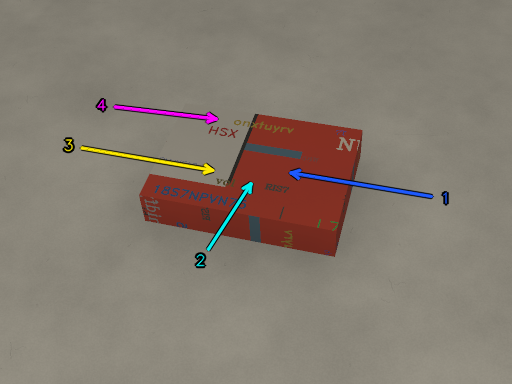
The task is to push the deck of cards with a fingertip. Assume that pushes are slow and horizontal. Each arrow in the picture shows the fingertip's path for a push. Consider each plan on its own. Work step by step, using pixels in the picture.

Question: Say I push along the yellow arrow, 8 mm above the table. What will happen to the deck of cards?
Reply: Center of mass: [255, 174]
Path: [82, 148] to [212, 170]
The line of the push goes through the center of mass.
That leaves almost no lever to turn it.
Answer: It slides along with almost no turn.

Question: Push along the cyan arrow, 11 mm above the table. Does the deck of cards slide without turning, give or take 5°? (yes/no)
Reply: Center of mass: [255, 174]
Path: [208, 249] to [250, 183]
Looking along the push, its line passes 1 mm right of the center of mass.
That leaves almost no lever to turn it.
Answer: yes

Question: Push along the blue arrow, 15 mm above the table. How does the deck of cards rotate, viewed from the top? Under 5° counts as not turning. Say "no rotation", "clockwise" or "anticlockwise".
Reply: Center of mass: [255, 174]
Path: [431, 196] to [291, 172]
Looking along the push, its line passes 1 mm right of the center of mass.
That leaves almost no lever to turn it.
Answer: no rotation
